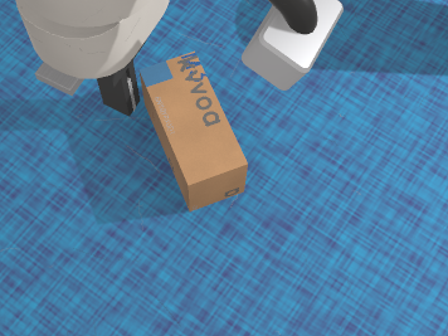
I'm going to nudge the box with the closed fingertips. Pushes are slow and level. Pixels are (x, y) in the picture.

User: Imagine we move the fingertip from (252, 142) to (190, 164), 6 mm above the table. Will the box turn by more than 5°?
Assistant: Yes
